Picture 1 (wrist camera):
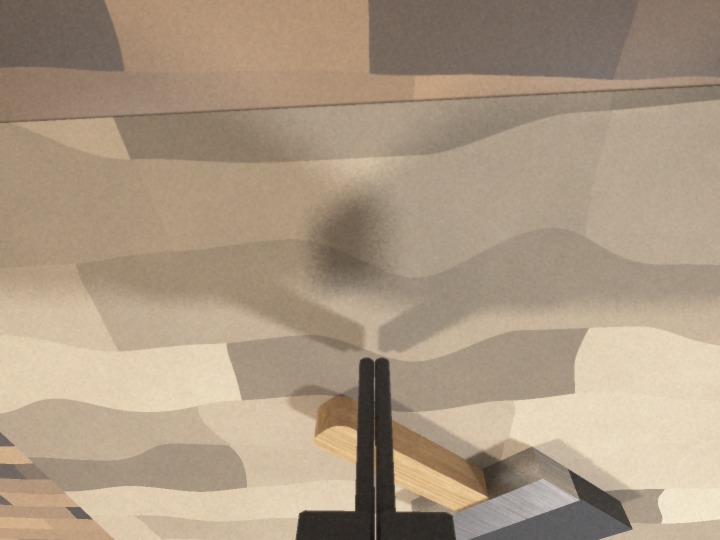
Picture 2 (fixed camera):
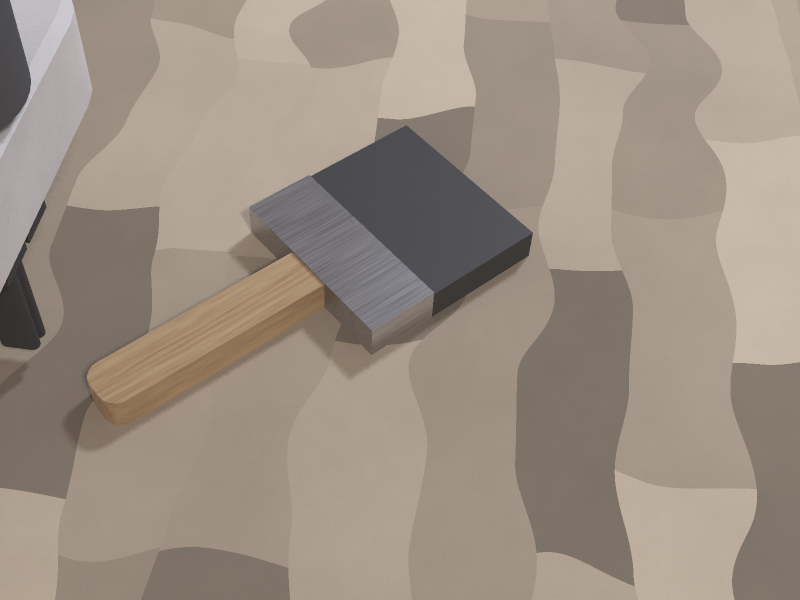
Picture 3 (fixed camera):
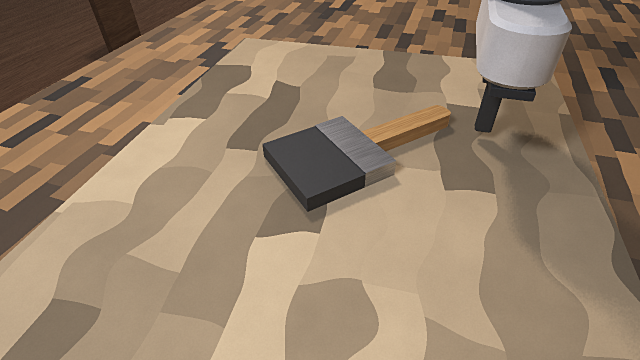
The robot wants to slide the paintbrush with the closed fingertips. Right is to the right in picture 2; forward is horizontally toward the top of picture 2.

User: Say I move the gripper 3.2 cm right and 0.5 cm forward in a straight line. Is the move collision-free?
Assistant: Yes.
